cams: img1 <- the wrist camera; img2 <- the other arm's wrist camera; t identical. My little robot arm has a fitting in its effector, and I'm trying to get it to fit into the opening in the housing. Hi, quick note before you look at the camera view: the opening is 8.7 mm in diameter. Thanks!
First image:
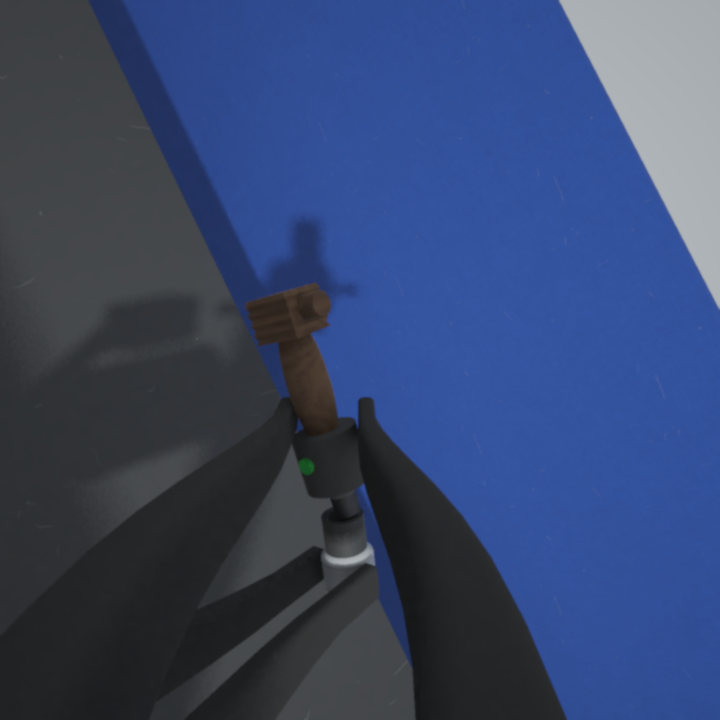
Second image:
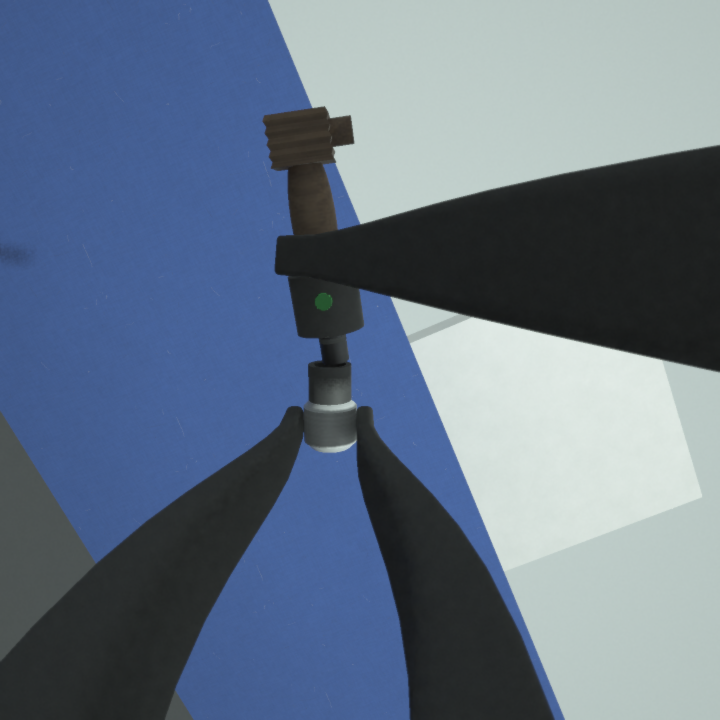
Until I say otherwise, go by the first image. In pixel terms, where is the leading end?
(348, 511)
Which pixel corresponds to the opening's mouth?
(342, 514)
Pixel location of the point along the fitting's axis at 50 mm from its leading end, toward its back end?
(296, 343)
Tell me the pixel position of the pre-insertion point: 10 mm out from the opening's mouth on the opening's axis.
(338, 481)
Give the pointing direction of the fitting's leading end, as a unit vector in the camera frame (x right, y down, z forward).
[0.27, 0.95, 0.17]
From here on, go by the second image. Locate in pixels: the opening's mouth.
(329, 364)
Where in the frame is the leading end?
(336, 360)
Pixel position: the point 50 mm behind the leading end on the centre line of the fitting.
(306, 174)
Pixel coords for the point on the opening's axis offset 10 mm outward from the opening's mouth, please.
(329, 328)
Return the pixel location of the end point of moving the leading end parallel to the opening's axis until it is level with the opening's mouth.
(336, 363)
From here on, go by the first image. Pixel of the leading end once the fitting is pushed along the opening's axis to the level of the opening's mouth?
(348, 514)
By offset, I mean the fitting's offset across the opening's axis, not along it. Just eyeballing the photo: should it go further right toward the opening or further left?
It should go further left.
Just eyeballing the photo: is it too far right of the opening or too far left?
It's too far right.
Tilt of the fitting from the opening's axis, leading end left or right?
Right
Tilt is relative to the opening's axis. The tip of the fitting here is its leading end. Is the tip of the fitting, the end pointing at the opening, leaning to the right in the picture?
Yes
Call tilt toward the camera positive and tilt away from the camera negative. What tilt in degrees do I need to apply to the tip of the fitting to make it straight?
-2°
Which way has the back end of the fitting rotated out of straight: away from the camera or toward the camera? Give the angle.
Away from the camera, 2°
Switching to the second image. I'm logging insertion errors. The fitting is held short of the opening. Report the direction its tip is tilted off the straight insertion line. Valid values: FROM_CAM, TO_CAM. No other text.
FROM_CAM
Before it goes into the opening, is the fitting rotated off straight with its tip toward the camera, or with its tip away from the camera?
It's rotated with its tip away from the camera.
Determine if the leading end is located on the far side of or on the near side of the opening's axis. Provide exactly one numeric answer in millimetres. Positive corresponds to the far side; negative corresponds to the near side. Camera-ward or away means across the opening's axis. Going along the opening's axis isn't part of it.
0.7
